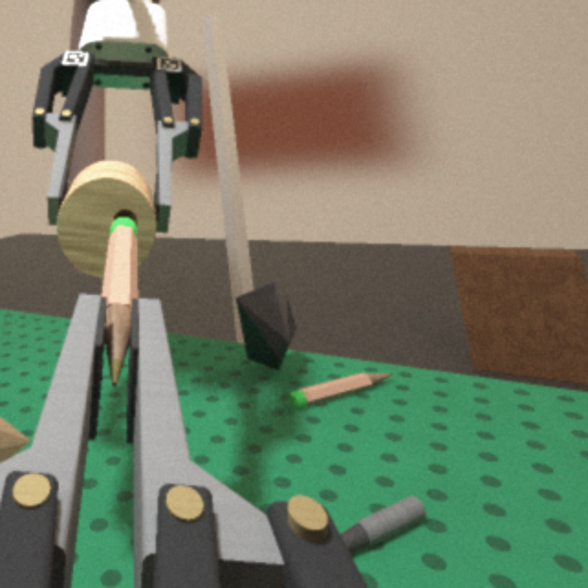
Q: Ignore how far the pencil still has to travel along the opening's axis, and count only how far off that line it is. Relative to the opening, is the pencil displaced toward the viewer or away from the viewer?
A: Toward the viewer

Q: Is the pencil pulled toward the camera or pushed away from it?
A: pulled

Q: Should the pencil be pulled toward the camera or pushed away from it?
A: pushed
